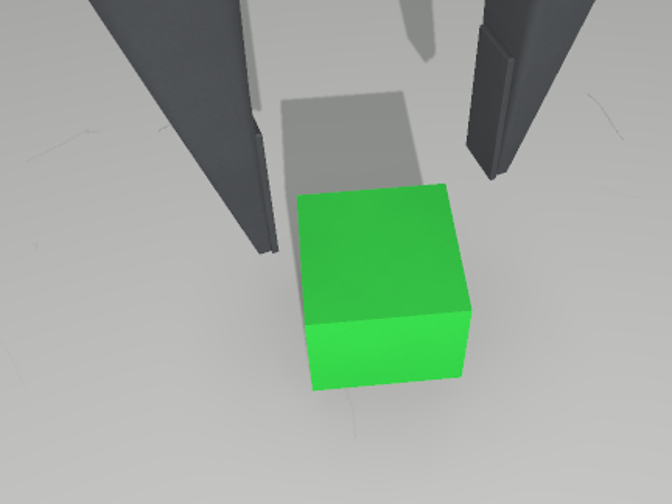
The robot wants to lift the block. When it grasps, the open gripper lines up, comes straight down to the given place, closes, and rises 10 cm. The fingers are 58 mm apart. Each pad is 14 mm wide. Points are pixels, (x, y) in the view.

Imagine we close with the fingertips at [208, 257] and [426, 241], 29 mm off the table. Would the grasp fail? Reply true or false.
true
